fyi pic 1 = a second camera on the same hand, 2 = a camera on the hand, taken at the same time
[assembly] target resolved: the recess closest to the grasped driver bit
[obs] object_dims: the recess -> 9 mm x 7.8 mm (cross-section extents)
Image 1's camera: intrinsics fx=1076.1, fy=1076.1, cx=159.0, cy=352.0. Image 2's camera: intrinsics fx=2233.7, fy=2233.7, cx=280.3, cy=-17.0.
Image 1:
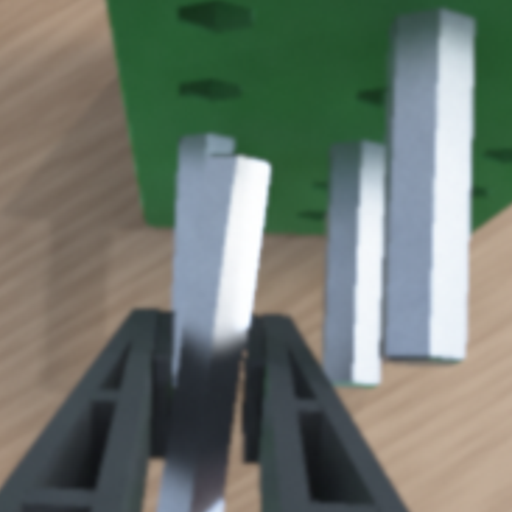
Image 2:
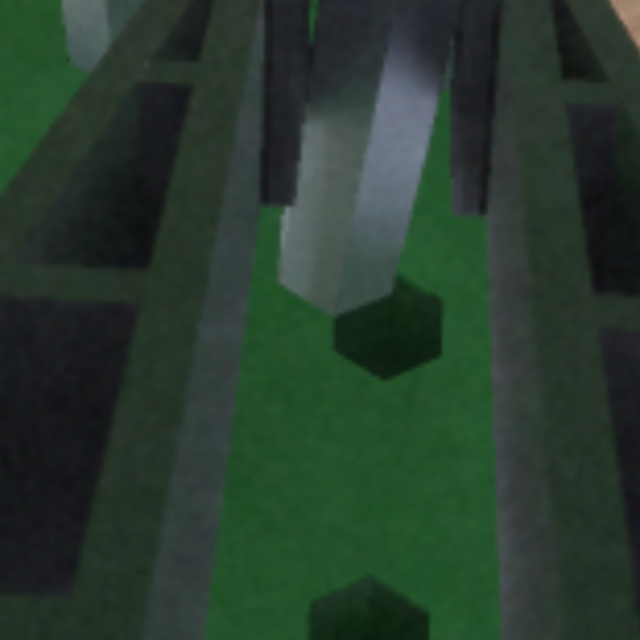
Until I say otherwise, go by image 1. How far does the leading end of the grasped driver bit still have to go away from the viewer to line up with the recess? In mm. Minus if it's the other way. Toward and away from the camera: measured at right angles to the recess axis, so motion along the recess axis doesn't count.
0
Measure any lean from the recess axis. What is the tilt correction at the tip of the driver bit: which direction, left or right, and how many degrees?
Left, 5°
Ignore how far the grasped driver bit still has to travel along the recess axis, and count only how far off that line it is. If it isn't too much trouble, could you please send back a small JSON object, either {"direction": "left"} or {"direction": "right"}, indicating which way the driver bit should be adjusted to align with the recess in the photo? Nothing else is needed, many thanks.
{"direction": "left"}
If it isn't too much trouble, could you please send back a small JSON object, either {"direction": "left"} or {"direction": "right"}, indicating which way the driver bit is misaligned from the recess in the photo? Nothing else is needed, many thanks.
{"direction": "right"}
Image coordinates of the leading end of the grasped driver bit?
[237, 161]
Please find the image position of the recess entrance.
[210, 90]
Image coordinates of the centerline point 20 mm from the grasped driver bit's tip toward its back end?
[215, 323]
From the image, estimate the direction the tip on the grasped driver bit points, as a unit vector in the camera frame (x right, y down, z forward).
[0.14, -0.99, 0.08]
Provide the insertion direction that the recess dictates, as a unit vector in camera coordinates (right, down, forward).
[0.05, -1.00, 0.08]
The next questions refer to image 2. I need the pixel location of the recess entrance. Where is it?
[387, 324]
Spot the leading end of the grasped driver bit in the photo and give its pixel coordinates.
[335, 263]
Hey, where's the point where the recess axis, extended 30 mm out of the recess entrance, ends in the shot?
[402, 78]
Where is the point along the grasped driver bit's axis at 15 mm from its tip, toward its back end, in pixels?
[359, 140]
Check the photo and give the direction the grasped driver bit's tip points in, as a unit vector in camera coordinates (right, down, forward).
[-0.08, 0.60, 0.79]
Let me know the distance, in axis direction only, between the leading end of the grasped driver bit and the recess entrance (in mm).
9
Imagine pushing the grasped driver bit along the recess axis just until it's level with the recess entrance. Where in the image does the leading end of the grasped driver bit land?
[334, 327]
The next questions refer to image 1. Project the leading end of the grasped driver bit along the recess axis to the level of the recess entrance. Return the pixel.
[240, 90]
